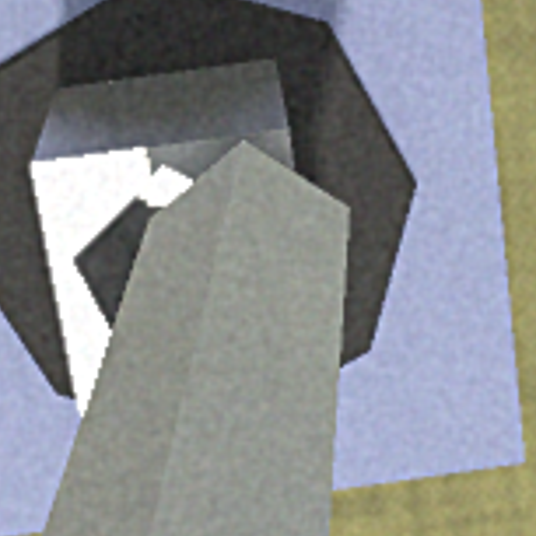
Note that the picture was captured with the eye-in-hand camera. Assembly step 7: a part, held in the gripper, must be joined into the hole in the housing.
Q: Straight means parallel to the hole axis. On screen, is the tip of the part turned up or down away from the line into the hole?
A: up
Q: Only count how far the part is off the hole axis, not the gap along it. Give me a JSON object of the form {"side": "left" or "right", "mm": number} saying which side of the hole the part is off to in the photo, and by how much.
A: {"side": "right", "mm": 8.6}
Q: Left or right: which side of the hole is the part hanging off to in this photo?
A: right
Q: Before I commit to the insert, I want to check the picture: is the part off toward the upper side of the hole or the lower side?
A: It's off toward the upper side in the picture.
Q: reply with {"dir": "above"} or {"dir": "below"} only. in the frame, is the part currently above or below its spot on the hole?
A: {"dir": "above"}
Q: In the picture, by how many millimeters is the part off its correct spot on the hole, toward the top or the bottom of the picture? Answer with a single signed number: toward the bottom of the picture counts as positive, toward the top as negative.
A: -4.9 mm
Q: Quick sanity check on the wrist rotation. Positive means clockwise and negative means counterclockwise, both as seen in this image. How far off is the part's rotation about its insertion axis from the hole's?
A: 3.8°
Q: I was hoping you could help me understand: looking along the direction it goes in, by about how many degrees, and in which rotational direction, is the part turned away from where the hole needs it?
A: 3.8° clockwise
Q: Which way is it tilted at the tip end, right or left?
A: right
